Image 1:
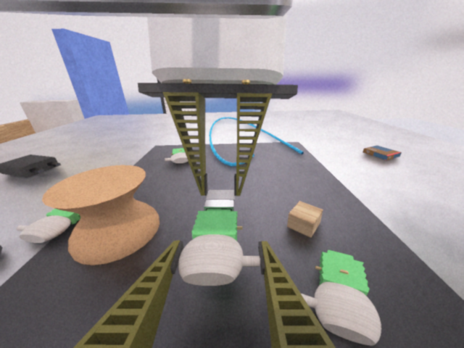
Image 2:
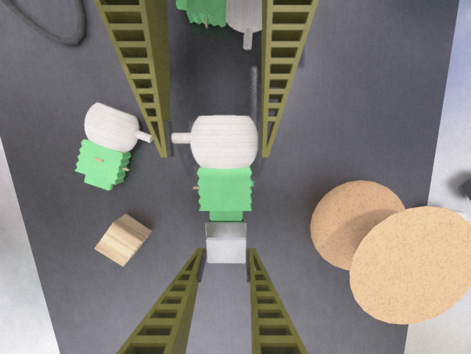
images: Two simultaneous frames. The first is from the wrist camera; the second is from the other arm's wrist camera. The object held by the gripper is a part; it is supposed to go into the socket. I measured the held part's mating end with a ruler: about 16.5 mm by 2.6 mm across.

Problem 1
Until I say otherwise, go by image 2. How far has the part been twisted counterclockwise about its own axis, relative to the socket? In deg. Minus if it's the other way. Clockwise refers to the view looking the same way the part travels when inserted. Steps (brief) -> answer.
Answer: Across its tip, its midline runs from [211, 219] to [241, 219]
Matched to the socket, that would run from [211, 219] to [241, 219]
So it's rolled about 0°
=> 0
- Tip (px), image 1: [218, 210]
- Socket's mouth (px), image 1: [218, 210]
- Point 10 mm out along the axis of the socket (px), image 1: [217, 219]
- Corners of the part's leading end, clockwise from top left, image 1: [207, 209], [230, 209], [230, 212], [207, 212]
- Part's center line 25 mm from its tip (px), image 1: [214, 237]
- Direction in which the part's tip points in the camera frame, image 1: [-0.01, -0.43, 0.90]
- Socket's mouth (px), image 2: [226, 220]
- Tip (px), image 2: [226, 219]
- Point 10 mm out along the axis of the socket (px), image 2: [225, 201]
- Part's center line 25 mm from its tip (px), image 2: [225, 172]
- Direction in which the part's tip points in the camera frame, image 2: [0.00, 0.98, 0.22]
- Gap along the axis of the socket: 0.2 mm
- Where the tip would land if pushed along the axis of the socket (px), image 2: [226, 220]
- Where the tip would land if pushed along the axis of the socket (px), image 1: [218, 210]
